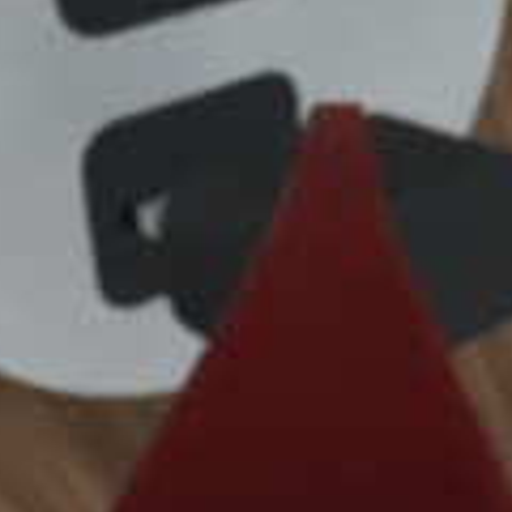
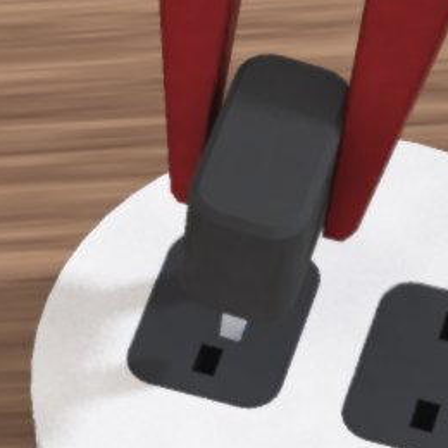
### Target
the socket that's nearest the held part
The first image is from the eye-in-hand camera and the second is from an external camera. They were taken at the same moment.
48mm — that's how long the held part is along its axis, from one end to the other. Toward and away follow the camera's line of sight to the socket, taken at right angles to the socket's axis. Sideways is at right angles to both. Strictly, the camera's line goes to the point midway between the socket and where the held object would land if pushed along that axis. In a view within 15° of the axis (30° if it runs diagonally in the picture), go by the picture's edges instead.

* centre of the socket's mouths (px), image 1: [201, 190]
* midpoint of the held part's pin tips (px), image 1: [220, 187]
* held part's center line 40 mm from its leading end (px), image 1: [391, 262]
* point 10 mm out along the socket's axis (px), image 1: [237, 211]
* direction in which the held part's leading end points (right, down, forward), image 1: [-0.61, -0.28, 0.74]
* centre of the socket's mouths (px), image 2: [224, 317]
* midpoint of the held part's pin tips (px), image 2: [250, 284]
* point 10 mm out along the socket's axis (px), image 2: [223, 288]
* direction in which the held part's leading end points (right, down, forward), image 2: [-0.02, 0.63, 0.78]
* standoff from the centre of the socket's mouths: 9.7 mm
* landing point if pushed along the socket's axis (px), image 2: [250, 313]
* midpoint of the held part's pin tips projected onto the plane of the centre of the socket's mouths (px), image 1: [184, 166]
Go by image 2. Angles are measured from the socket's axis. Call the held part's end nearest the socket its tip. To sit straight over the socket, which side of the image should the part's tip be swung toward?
Right
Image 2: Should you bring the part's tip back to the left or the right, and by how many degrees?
The right, 6°
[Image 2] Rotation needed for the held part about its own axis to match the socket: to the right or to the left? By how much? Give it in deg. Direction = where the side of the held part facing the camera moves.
0°
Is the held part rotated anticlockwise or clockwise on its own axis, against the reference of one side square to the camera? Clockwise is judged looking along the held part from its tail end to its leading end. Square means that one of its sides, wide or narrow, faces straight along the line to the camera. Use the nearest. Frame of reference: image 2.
clockwise
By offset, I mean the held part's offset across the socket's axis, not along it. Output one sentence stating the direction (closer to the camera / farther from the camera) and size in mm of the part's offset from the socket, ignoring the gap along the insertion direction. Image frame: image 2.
The part is 0.9 mm farther from the camera.
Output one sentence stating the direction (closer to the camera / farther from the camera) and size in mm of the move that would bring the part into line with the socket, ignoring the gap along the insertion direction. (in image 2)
Move it 0.9 mm closer to the camera.
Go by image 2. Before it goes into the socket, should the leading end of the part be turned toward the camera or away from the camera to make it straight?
toward
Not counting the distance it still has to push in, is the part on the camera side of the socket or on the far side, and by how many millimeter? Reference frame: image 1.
On the camera side, 5.2 mm.
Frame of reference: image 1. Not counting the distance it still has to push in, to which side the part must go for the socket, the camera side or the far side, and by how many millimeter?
To the far side, 5.2 mm.
